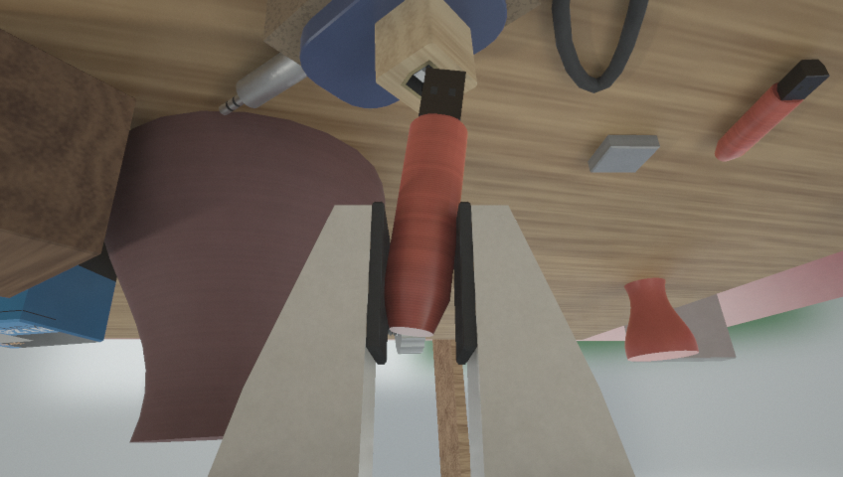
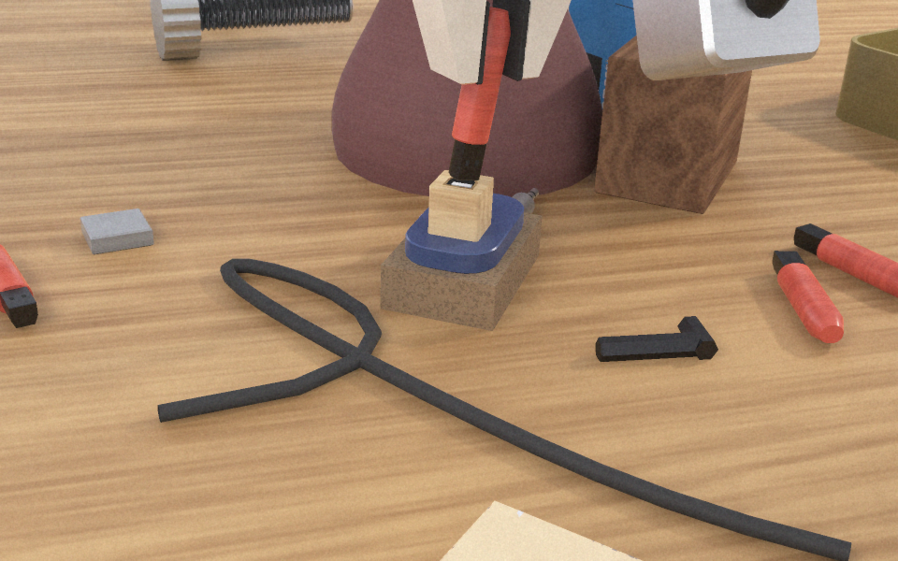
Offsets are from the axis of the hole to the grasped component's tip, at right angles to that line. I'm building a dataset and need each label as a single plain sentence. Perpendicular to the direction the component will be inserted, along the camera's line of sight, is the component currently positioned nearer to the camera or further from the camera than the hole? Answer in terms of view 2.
It is positioned nearer to the camera.

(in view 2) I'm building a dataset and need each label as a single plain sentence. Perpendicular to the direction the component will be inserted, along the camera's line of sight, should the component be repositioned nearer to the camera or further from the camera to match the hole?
It should be repositioned further from the camera.

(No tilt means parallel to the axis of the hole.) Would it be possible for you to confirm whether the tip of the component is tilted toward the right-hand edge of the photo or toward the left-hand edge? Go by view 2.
It is tilted toward the left-hand edge.

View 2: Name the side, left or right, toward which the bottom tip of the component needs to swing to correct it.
right

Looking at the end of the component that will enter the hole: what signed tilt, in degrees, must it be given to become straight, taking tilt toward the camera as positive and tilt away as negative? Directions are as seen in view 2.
-6°
